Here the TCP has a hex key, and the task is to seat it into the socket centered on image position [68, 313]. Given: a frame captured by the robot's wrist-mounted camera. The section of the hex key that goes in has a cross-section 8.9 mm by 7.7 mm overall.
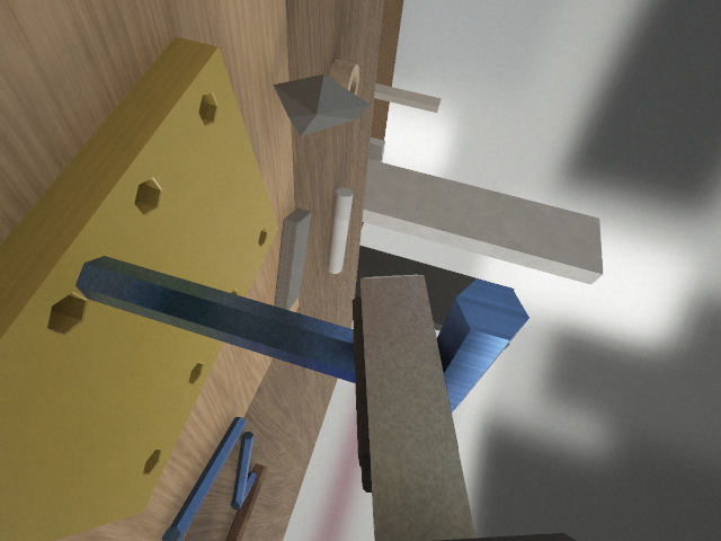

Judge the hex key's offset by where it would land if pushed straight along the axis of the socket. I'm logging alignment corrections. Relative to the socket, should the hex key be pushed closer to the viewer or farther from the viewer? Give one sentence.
It should be pushed farther from the viewer.
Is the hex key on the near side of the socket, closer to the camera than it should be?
Yes
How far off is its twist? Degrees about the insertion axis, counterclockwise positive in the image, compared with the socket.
-12.9
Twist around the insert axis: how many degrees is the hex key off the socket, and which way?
12.9°, clockwise
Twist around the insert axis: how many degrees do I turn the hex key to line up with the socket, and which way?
12.9°, counterclockwise
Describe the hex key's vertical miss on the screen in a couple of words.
Too far up
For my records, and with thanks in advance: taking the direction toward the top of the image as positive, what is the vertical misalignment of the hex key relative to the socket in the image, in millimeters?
+8 mm
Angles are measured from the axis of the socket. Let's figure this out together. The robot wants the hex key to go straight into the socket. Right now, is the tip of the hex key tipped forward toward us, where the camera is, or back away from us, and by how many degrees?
Back away from us, 1.6 degrees.
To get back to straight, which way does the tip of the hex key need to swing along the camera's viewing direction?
Toward the camera
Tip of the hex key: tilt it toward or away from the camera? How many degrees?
Toward, 1.6°
